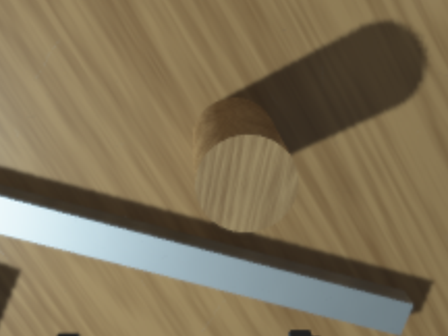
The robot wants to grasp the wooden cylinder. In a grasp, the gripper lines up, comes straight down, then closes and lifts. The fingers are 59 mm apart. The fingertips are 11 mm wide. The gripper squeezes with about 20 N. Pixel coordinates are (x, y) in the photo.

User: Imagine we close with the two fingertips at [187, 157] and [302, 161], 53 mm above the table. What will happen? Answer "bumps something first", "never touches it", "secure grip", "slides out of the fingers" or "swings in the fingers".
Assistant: secure grip
